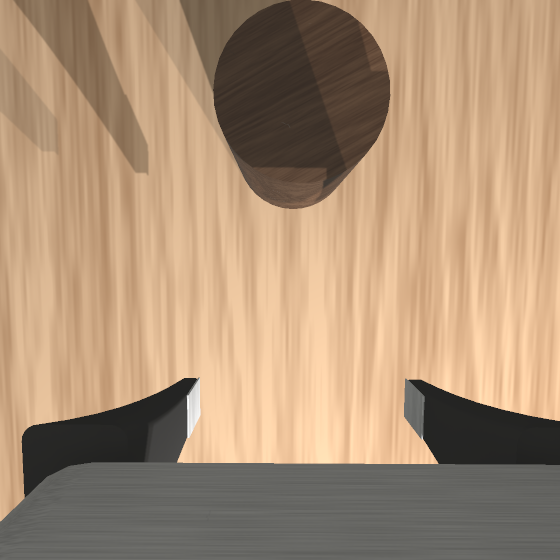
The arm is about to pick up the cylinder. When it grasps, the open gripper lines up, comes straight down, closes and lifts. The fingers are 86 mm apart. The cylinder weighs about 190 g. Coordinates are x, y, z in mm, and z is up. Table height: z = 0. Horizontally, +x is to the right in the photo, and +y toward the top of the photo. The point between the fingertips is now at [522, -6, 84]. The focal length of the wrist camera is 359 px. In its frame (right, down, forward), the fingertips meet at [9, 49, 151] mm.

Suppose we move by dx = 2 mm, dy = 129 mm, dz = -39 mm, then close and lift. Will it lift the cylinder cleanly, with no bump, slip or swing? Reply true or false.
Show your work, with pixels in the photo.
Open fingertips: [216, 114] and [387, 116]
Their height above the table: 45 mm
Way in: clear.
The fingers overlap it by 40 mm from their tips.
Width at the pads: 69 mm
Once gripped, the pads press on it head-on.
Weight: about 190 g
Center of mass: [296, 130], 6 mm horizontally from the middle of where it's gripped
The pads can hold that.
Answer: true

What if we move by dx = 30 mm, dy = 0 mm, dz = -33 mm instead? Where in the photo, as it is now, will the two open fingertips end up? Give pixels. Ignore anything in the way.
[272, 370] and [439, 371]

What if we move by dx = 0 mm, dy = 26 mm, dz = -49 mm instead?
[219, 314] and [374, 315]
